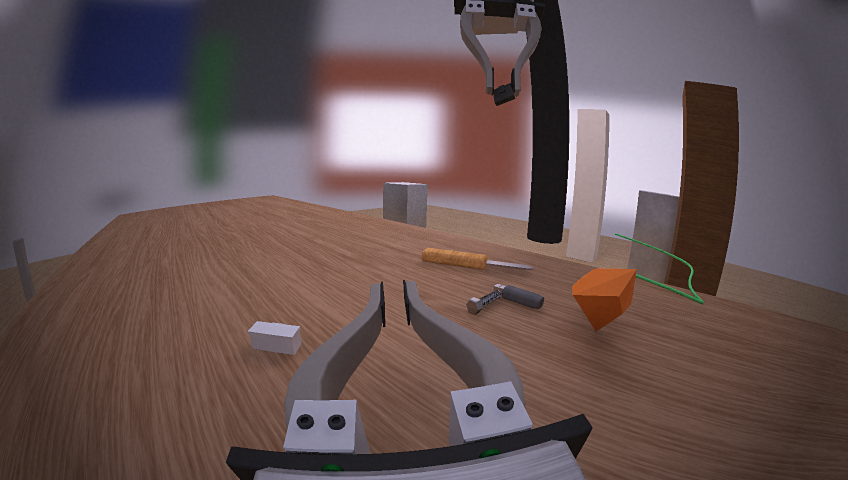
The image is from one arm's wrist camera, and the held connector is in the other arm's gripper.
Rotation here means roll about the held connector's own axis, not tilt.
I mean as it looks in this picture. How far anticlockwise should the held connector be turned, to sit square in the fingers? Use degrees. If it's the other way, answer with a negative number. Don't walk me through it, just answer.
-30
